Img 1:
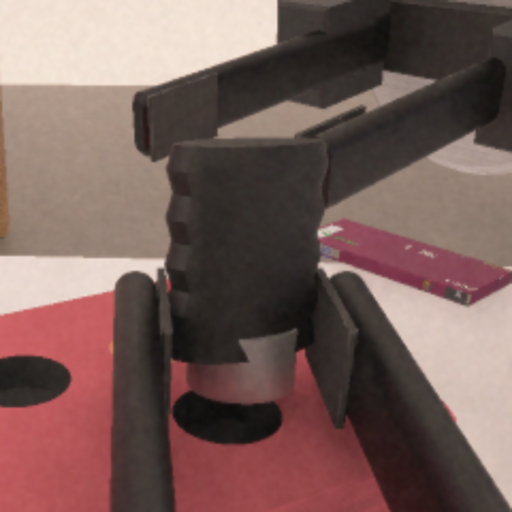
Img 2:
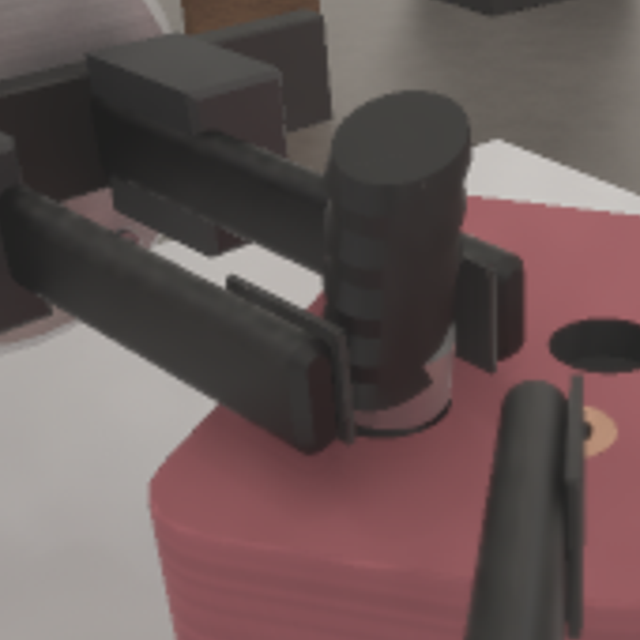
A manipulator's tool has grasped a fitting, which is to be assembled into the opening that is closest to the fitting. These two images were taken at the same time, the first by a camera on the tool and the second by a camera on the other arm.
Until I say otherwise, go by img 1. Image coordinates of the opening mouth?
[227, 413]
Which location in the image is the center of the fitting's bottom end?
[239, 384]
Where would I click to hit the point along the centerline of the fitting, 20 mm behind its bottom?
[245, 244]
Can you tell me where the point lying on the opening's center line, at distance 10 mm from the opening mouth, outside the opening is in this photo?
[231, 350]
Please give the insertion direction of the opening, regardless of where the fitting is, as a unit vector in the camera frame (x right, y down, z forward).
[0.00, 0.89, 0.46]
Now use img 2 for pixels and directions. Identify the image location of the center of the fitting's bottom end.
[386, 391]
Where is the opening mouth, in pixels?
[387, 404]
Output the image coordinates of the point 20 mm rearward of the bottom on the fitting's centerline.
[395, 246]
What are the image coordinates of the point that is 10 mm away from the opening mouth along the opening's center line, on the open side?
[381, 331]
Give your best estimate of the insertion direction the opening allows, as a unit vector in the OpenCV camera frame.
[-0.03, 0.82, 0.57]
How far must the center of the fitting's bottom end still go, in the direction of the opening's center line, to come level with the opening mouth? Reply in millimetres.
3.5 mm
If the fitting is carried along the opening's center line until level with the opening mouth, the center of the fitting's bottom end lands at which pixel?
[387, 416]
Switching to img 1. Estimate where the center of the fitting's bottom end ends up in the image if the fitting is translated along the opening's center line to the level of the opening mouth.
[237, 405]
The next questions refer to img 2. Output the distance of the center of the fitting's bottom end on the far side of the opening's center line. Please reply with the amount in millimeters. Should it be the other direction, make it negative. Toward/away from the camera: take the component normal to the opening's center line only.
-2.7
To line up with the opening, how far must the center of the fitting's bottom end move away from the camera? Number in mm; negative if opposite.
2.7
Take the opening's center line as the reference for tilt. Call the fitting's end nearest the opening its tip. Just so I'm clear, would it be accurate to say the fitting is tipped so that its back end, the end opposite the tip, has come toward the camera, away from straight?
Yes
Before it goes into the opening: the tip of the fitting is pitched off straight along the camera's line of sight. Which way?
Away from the lens
